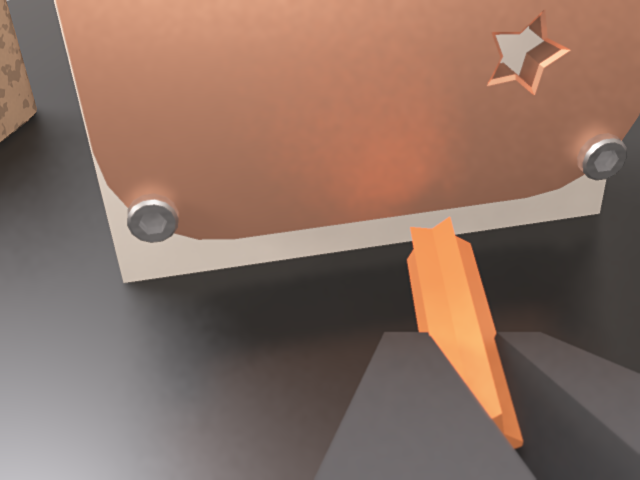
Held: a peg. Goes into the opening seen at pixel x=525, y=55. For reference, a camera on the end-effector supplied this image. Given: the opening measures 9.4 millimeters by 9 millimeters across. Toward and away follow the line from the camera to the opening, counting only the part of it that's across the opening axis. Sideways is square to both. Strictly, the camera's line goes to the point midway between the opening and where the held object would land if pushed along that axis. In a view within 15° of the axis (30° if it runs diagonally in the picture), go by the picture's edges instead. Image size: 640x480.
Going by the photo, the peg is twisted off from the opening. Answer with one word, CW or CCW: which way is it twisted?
CW
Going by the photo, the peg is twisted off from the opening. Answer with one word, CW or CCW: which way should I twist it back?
CCW
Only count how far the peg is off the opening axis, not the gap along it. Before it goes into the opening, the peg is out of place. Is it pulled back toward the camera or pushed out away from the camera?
Pushed out
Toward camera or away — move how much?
11.1 mm toward the camera.
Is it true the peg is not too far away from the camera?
No
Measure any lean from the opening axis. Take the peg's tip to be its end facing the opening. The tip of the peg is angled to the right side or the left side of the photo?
It is angled to the right side.
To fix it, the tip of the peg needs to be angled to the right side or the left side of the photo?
It needs to be angled to the left side.
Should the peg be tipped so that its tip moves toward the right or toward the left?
Its tip should move toward the left.
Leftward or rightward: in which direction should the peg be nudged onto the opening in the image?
Rightward
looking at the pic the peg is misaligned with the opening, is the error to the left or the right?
to the left
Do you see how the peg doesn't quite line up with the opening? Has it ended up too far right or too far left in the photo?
It's ended up too far left.
